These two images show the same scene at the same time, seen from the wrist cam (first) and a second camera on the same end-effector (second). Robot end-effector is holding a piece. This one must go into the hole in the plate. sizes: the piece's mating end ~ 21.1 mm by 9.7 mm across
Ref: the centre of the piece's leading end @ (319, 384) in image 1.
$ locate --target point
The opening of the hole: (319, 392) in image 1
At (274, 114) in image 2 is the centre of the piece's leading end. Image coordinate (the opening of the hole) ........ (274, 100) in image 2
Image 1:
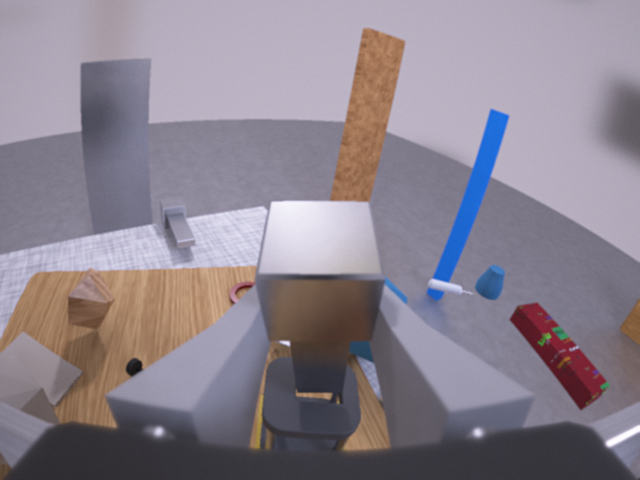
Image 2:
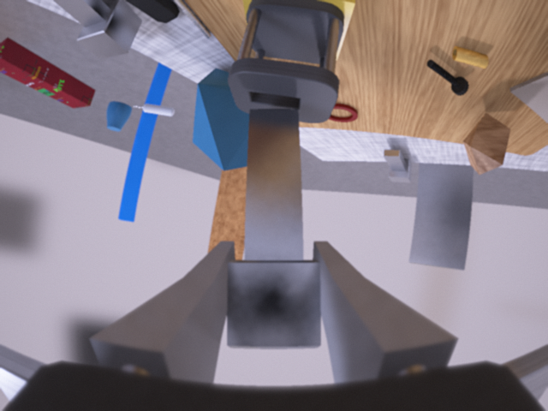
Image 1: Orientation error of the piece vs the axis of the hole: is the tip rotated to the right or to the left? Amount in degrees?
6° right
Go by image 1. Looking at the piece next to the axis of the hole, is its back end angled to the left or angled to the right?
Left
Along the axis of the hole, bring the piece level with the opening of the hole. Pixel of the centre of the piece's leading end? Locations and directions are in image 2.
(276, 101)
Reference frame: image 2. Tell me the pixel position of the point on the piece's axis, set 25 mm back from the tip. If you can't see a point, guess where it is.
(274, 164)
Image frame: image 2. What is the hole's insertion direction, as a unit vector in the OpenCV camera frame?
[0.16, -0.98, 0.08]
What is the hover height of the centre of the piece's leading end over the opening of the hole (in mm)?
6.7
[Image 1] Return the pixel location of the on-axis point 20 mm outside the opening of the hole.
(326, 368)
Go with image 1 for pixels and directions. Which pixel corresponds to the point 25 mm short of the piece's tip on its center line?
(319, 361)
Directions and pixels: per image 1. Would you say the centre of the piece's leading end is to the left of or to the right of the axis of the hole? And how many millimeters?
0.8 mm left
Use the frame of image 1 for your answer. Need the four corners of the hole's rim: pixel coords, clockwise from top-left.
(296, 381), (341, 385), (342, 403), (296, 400)
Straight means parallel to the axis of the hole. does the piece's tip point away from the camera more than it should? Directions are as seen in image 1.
yes
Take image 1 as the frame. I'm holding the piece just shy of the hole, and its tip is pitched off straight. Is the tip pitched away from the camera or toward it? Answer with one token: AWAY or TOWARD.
AWAY
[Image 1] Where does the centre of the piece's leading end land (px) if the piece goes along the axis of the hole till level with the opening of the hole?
(317, 391)
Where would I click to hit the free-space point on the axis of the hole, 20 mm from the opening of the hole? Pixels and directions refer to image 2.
(267, 141)
